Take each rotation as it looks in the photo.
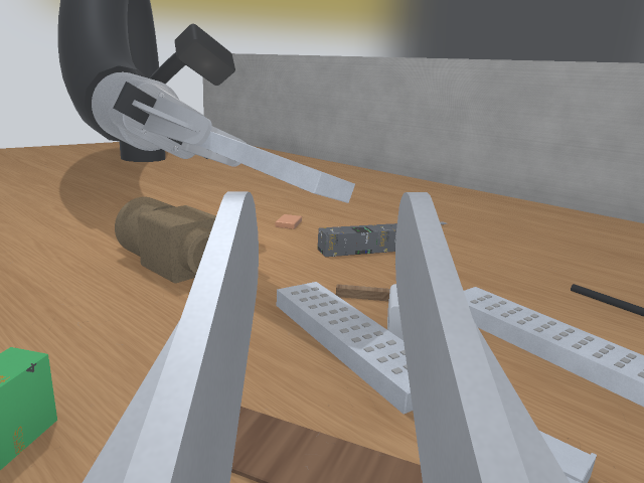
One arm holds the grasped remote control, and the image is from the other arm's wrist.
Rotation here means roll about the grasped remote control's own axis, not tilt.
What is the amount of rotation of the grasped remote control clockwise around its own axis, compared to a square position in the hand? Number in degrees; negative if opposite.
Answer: -10.7

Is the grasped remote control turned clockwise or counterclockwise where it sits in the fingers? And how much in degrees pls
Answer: counterclockwise, 10.7 degrees
